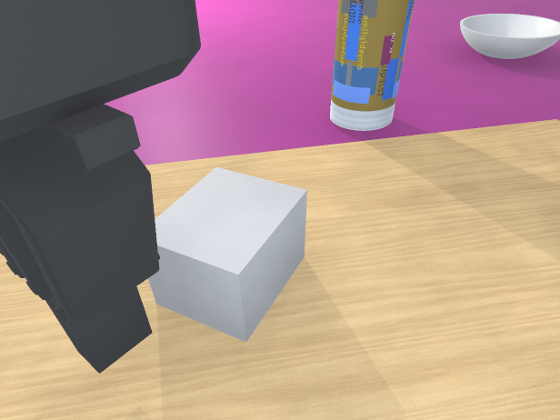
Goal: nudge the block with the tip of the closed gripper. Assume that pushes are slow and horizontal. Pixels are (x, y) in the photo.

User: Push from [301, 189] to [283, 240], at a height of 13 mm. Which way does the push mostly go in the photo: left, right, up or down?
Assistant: down

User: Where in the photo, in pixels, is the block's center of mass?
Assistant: [230, 248]

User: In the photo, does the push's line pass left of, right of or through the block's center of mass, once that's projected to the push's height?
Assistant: Right of it

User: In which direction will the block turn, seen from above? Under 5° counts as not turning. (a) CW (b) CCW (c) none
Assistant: a
